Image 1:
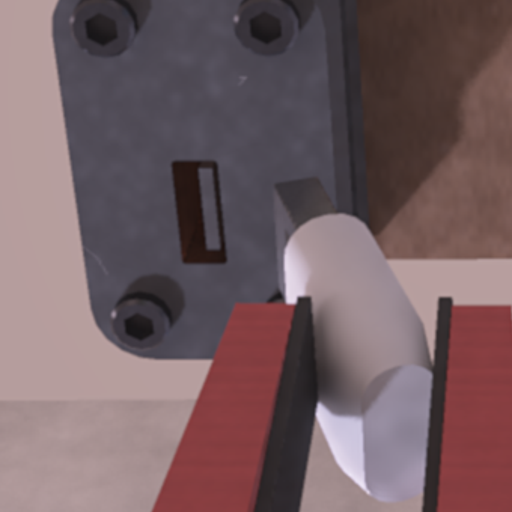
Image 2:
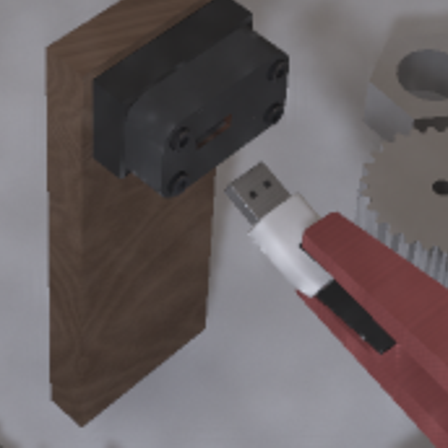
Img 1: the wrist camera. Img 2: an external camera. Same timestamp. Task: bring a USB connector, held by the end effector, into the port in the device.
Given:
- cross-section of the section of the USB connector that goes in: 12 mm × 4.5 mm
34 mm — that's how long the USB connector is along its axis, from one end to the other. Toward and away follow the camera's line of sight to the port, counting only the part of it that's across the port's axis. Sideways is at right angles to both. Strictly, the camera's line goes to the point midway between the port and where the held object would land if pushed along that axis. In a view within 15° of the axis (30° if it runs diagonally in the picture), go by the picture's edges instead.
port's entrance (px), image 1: (199, 213)
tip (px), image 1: (297, 232)
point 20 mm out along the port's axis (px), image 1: (161, 317)
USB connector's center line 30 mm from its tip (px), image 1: (385, 404)
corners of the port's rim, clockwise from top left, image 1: (170, 160), (217, 160), (227, 264), (182, 264)
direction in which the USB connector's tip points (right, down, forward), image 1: [-0.35, -0.41, 0.84]
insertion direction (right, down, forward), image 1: [0.01, -0.42, 0.91]
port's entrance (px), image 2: (213, 131)
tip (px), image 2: (242, 176)
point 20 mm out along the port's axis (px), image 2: (271, 175)
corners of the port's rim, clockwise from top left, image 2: (196, 137), (231, 112), (230, 126), (196, 151)
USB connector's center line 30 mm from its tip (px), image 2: (319, 267)
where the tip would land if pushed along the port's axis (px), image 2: (219, 157)
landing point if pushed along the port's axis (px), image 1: (308, 190)
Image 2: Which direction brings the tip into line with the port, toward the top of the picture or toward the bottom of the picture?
up
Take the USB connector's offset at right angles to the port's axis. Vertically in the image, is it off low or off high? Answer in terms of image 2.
Low
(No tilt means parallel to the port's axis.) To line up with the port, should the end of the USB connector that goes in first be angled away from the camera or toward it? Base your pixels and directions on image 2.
away
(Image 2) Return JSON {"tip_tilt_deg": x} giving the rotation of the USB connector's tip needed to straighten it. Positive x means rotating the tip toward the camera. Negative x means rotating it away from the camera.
{"tip_tilt_deg": -17}
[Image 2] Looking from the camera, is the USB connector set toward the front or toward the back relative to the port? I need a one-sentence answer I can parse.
It is set toward the back.
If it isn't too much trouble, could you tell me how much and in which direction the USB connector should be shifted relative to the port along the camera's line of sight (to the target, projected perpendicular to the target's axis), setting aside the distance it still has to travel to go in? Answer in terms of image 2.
10.9 mm toward the camera
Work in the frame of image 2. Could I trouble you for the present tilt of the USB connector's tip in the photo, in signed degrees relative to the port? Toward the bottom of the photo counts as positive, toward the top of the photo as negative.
-13°
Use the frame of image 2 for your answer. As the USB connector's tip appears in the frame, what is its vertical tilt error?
Tip tilted up
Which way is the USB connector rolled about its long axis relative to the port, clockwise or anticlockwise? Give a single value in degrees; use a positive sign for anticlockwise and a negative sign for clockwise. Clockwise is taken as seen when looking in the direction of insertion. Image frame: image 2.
-1
